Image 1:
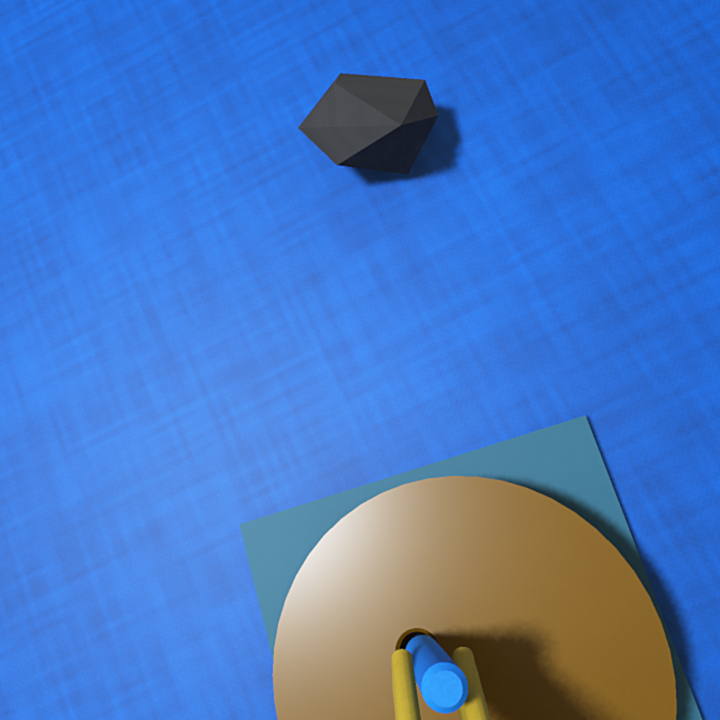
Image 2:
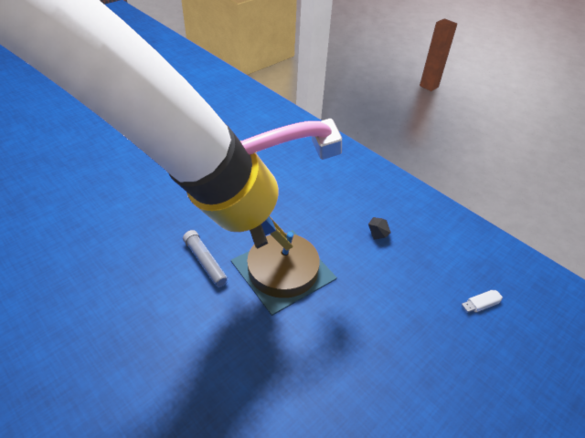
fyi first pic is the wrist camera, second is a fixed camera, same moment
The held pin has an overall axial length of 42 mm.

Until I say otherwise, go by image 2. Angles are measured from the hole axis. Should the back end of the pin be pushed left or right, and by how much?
Left, 7°
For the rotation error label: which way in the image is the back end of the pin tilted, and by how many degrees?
Right, 7°
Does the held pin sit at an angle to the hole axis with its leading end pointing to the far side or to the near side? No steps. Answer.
Far side
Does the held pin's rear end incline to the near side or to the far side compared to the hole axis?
Near side
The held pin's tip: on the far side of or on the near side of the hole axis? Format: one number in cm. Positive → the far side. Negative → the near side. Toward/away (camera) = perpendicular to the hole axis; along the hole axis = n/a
-0.11
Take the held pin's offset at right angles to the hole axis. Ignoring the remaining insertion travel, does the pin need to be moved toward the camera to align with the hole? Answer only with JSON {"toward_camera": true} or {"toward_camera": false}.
{"toward_camera": false}
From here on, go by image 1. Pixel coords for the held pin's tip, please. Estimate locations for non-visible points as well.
(422, 653)
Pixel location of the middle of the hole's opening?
(418, 652)
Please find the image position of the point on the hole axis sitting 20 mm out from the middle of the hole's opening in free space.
(409, 673)
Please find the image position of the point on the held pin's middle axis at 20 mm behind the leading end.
(431, 667)
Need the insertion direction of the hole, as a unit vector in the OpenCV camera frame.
[0.18, 0.19, 0.97]
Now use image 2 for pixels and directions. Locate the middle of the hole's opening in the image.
(284, 252)
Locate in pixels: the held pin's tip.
(285, 252)
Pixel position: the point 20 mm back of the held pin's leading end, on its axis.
(287, 243)
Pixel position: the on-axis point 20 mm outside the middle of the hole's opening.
(285, 242)
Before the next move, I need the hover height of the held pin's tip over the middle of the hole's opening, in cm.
0.18 cm
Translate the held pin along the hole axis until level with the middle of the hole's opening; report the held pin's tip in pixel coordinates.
(285, 253)
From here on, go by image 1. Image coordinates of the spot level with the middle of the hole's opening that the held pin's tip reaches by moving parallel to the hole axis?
(423, 651)
